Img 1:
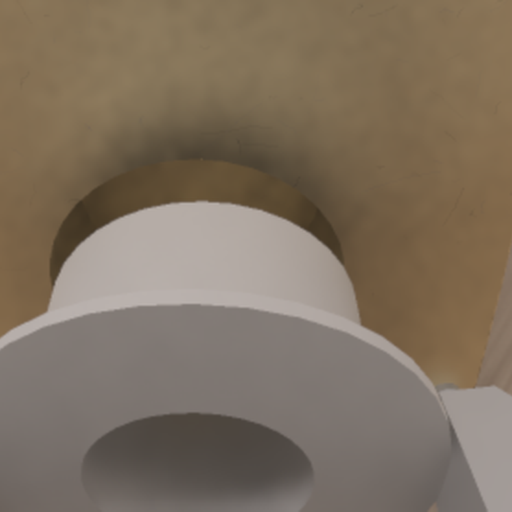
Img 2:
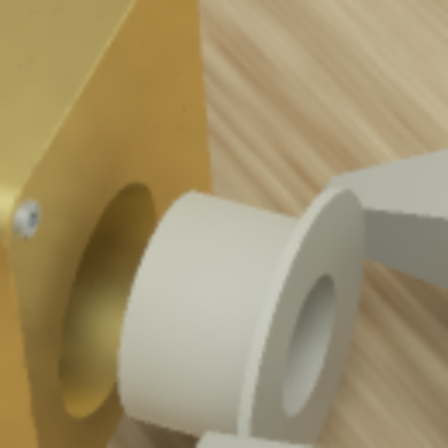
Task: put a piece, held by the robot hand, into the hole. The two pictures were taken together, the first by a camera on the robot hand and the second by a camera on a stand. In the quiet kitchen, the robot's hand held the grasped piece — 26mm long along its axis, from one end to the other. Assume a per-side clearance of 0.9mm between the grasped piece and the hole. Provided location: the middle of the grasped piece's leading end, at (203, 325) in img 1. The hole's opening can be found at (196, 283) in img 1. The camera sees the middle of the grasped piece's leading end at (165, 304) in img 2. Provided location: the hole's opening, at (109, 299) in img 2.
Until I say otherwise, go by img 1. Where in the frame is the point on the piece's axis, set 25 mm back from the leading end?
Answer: (197, 479)

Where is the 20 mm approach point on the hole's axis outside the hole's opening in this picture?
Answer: (192, 388)

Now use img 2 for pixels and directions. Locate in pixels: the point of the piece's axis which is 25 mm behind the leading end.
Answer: (305, 343)

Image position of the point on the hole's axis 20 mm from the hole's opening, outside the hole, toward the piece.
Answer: (219, 329)

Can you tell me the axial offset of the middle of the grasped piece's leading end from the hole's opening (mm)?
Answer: 9.9 mm

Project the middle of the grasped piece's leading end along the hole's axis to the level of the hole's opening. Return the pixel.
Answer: (111, 290)

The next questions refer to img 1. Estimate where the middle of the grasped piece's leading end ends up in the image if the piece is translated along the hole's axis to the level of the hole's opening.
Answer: (205, 277)

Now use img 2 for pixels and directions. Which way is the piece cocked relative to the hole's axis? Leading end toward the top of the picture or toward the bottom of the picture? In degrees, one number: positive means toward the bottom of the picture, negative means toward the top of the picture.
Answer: -1

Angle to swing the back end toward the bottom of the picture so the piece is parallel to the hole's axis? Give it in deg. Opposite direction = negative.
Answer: -1

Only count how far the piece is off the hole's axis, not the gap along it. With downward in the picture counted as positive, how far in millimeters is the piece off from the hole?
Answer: -1.6 mm
